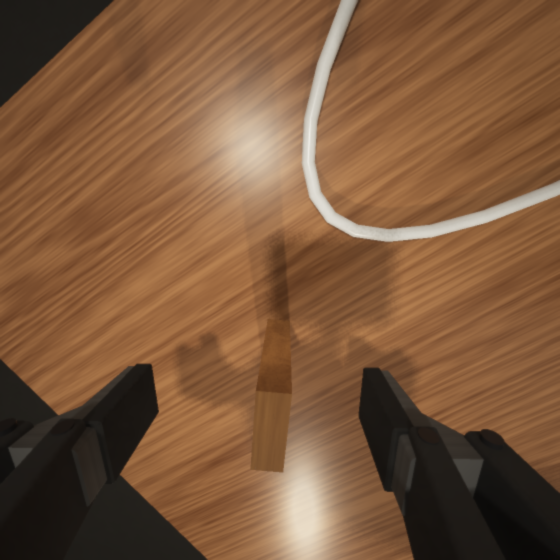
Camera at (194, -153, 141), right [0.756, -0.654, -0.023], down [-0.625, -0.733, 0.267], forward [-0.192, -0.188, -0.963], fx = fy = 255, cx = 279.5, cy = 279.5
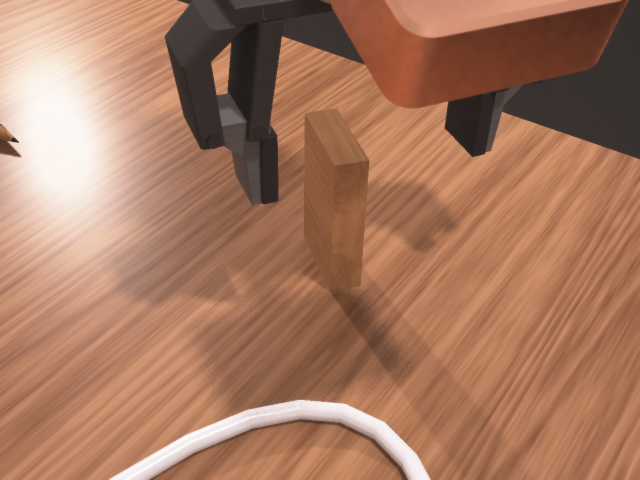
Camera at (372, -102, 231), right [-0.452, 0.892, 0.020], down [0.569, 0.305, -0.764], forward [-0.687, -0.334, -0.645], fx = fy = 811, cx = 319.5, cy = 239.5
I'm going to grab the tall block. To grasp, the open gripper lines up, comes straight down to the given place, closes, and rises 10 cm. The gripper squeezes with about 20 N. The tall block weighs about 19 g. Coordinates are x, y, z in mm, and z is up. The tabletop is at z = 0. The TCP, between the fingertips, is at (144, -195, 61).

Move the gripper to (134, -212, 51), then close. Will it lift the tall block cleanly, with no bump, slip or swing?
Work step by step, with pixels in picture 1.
Open fingertips: (181, 409) and (359, 413)
Their height above the table: 51 mm
Way in: clear.
The fingers overlap it by 12 mm from their tips.
Width at the pads: 14 mm
Once gripped, the pads press on it head-on.
Weight: about 19 g
Center of mass: (273, 380), 1 mm horizontally from the middle of where it's gripped
The pads can hold that.
Answer: Yes
